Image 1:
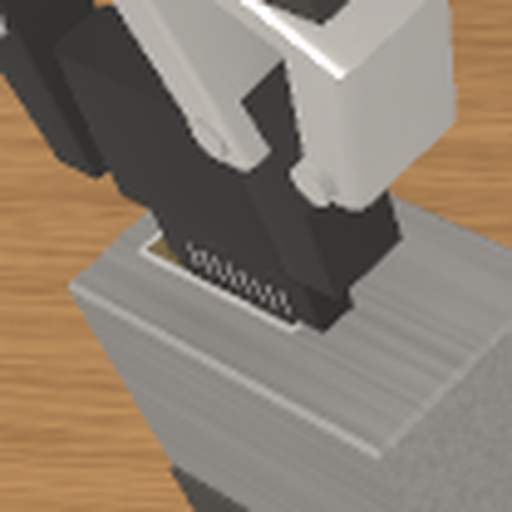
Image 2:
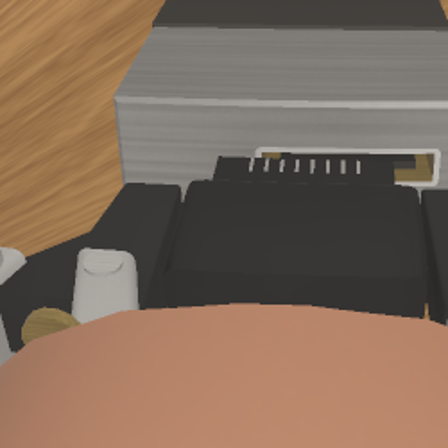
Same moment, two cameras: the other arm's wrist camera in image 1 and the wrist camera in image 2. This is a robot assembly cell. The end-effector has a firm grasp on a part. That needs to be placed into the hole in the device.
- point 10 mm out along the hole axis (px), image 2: (349, 201)
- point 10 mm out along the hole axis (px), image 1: (199, 207)
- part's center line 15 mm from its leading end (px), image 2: (300, 230)
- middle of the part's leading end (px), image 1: (260, 280)
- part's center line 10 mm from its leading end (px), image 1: (231, 211)
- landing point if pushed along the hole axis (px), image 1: (267, 293)
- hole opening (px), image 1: (233, 272)
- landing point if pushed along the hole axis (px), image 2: (305, 164)
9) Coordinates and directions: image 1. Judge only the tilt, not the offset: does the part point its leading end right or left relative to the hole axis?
left
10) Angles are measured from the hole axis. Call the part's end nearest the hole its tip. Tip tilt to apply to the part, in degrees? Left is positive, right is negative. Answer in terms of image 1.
-3°
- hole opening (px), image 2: (347, 167)
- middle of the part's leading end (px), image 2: (305, 171)
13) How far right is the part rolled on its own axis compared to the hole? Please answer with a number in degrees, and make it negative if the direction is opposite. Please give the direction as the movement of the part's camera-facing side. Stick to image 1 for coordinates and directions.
0
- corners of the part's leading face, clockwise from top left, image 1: (171, 254), (201, 227), (355, 307), (323, 335)
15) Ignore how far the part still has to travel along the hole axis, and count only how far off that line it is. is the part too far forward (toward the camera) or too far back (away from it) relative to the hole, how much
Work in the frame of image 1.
too far forward, 6.2 mm
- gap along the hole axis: 2.0 mm
